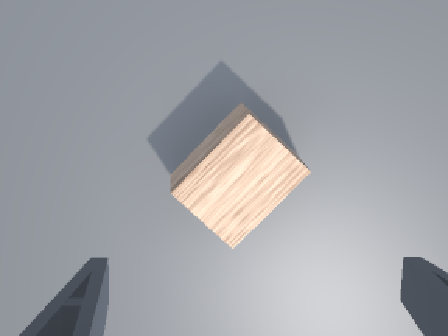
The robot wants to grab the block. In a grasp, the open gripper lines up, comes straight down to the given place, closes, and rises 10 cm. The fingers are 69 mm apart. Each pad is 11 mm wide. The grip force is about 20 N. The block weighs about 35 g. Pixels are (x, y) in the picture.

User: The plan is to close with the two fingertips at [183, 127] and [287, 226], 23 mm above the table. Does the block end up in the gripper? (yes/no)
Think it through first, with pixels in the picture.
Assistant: Way in: clear.
The fingers overlap it by 6 mm from their tips.
Width at the pads: 39 mm
Once gripped, the pads press on it head-on.
Weight: about 35 g
Center of mass: [237, 173], 1 mm horizontally from the middle of where it's gripped
The pads can hold that.
Answer: yes
